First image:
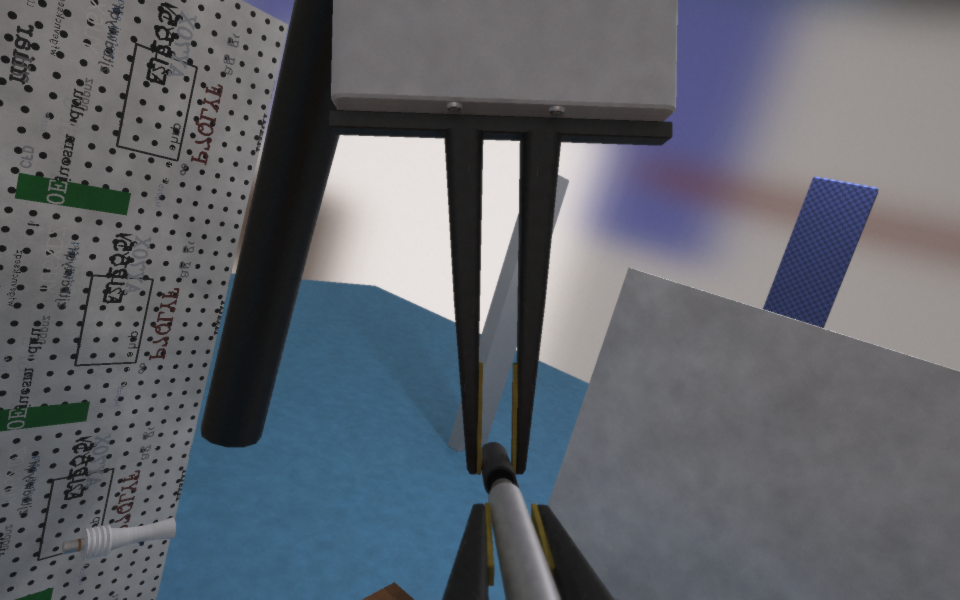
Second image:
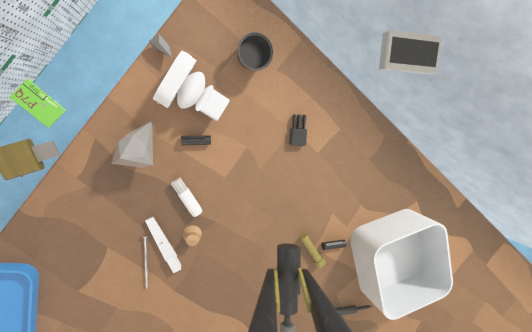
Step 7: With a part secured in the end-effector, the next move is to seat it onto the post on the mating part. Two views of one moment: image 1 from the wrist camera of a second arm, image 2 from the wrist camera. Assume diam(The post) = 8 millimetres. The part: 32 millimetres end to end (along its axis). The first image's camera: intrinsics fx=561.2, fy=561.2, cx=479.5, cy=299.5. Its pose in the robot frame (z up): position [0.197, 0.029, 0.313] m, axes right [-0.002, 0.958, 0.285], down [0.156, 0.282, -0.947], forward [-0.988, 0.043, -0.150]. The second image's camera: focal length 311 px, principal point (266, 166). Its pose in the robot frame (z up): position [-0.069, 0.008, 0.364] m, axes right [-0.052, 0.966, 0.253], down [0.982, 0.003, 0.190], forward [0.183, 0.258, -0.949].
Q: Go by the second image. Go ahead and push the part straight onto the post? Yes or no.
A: Yes. It's lined up and straight, so push it straight on.

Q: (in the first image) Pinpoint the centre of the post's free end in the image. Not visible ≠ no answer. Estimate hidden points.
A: (501, 484)

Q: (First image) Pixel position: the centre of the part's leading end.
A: (500, 482)

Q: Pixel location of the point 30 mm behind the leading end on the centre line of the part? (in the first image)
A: (493, 457)

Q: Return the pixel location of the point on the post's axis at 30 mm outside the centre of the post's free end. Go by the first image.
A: (493, 458)

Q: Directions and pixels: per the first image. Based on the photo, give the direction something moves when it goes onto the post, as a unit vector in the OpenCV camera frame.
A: [0.05, -0.01, -1.00]

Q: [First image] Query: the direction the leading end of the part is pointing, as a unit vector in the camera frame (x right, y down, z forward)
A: [0.05, -0.01, -1.00]

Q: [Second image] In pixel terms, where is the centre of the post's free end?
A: (287, 313)

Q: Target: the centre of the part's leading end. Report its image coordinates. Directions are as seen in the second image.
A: (287, 310)

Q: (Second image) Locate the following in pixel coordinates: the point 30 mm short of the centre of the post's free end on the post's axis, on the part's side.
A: (287, 254)

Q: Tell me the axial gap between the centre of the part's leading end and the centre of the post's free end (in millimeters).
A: 1.5 mm

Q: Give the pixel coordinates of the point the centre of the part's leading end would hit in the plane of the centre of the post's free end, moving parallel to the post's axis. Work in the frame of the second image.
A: (287, 313)

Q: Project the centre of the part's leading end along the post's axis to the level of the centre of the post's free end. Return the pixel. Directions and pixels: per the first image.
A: (500, 484)
